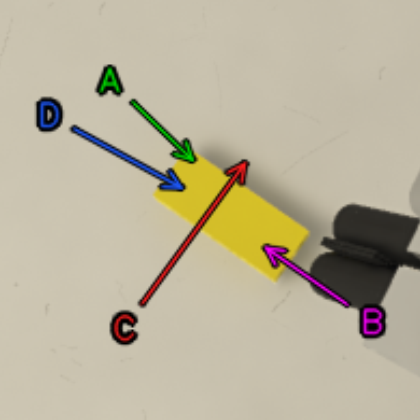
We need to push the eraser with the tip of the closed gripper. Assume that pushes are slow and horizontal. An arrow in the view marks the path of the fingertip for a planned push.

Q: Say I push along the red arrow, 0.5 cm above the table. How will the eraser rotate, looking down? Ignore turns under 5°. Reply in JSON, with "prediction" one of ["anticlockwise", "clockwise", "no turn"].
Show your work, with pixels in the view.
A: The push goes from [142, 303] to [244, 163].
In the view, it goes mostly up.
The center of mass is at [231, 215].
The push's line passes left of the center of mass.
Pushing up, left of the center of mass, turns it clockwise.
Answer: {"prediction": "clockwise"}
